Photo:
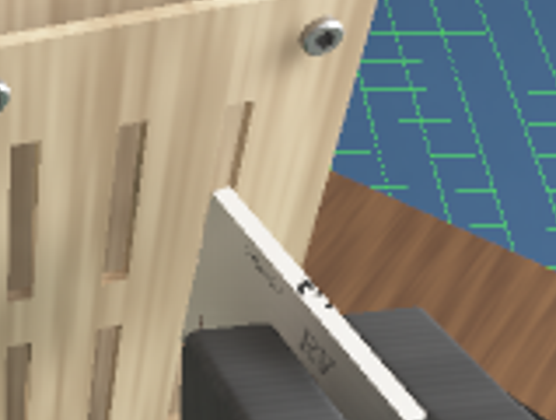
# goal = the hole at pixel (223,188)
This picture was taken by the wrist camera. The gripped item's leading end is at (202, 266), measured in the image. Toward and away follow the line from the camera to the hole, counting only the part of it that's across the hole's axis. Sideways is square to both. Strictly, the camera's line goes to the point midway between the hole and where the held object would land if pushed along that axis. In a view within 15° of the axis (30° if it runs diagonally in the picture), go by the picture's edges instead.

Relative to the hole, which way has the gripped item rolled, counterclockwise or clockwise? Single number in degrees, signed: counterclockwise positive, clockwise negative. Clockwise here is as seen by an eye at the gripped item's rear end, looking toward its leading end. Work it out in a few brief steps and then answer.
Across its leading end, its midline runs from (194, 269) to (210, 264)
Matched to the hole, that would run from (194, 269) to (210, 263)
So it's rolled about 2° clockwise
=> -2

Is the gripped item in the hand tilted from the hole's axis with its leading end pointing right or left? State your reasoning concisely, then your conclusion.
Leading end at (202, 266)
10 mm back along its center line: (252, 330)
If it were straight, that would be at (237, 334)
The difference has a component of 15.3 px right
At about 9.72 px/mm, that's 15.3 / 9.72 = 1.6 mm
Its rear end leans asin(1.6 / 10) = 9° that way, so its leading end points left
=> Left

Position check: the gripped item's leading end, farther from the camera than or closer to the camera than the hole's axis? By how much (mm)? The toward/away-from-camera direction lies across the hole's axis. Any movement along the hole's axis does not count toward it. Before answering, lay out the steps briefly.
Leading end at (202, 266), hole at (223, 188)
Gap along the axis ≈ 7.2 mm
Pushed straight in, it lands at (179, 221)
Its miss has a component of 9.3 px farther from the camera
Scale that way ≈ 5.56 px/mm
Offset = 9.3 / 5.56 = 1.7 mm
=> Farther, 1.7 mm
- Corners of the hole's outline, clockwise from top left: (225, 106), (254, 100), (221, 261), (195, 266)
